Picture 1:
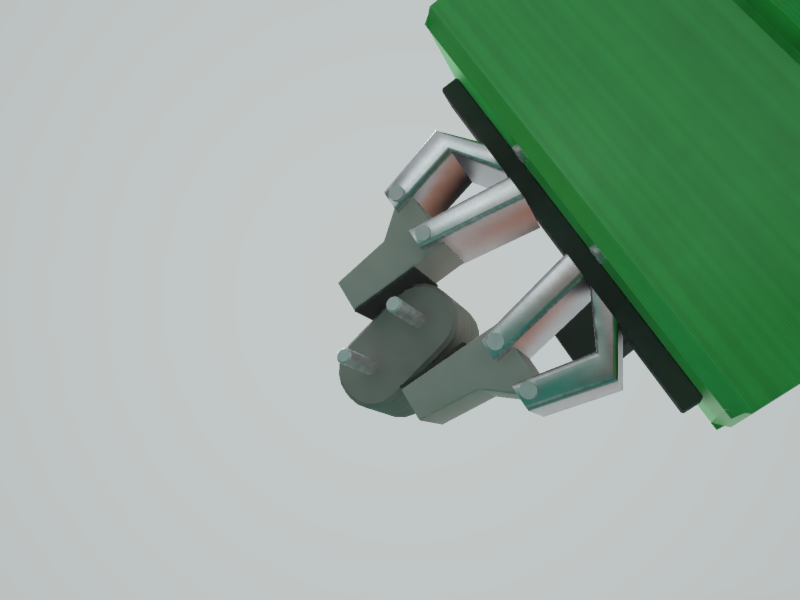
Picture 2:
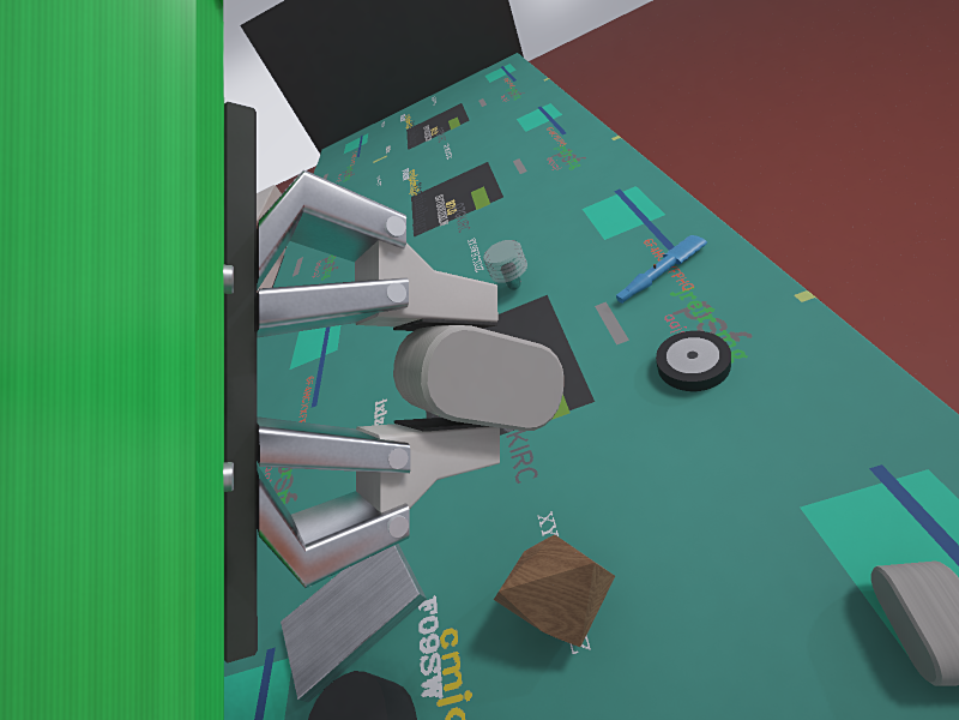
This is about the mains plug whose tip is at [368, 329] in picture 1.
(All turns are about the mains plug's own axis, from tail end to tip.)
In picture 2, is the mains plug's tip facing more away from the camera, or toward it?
away

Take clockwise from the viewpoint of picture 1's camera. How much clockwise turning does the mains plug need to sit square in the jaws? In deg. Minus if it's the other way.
11
